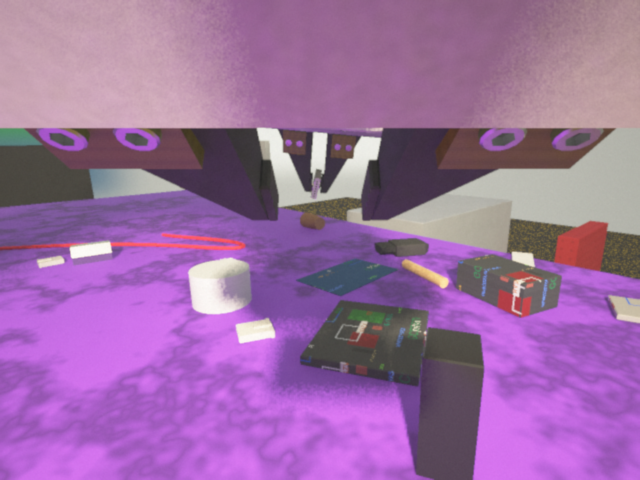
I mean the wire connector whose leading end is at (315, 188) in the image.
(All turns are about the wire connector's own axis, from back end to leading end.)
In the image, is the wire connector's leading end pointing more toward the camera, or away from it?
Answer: Toward

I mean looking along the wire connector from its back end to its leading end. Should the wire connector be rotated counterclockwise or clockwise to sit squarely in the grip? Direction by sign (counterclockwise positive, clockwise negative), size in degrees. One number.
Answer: -9

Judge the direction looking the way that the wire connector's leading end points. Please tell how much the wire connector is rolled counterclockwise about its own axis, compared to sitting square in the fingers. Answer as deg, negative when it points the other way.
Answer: 9

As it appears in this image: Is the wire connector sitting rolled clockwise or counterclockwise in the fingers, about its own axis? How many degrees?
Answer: Clockwise, 9°
